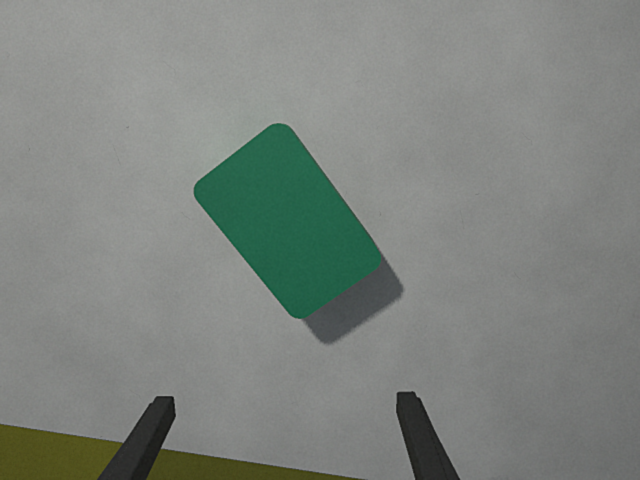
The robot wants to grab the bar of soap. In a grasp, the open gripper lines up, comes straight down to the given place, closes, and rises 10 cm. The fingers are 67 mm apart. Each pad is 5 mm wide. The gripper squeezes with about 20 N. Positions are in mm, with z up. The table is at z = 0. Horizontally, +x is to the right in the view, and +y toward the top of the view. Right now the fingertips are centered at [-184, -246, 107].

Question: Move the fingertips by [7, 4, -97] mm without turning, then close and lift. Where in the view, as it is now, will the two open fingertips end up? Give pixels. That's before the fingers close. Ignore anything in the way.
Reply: [245, 285] and [378, 282]

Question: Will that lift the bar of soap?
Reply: No.

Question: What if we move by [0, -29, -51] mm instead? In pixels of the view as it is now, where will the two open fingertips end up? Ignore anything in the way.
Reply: [215, 395] and [372, 392]

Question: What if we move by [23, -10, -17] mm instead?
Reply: [258, 401] and [451, 398]
